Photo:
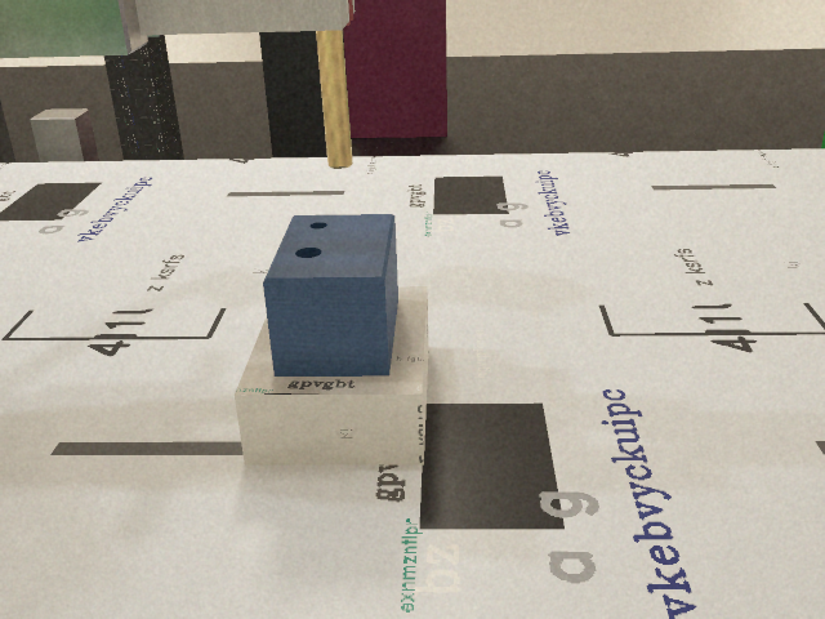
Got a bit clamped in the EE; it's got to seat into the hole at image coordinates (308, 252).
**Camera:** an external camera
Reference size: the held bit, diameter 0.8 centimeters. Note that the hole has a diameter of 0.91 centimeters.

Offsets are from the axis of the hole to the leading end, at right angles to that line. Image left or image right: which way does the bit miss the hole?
Image right
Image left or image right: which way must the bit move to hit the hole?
Image left
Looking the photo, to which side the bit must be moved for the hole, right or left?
Left
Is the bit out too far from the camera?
No
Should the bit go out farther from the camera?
Yes
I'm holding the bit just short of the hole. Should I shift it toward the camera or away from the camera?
I should shift it away from the camera.
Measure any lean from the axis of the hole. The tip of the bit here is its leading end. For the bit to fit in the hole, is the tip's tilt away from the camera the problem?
No
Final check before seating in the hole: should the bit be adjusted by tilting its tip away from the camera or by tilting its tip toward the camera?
It should be adjusted by tilting its tip 8° away from the camera.
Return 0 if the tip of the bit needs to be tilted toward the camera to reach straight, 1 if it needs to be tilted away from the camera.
1
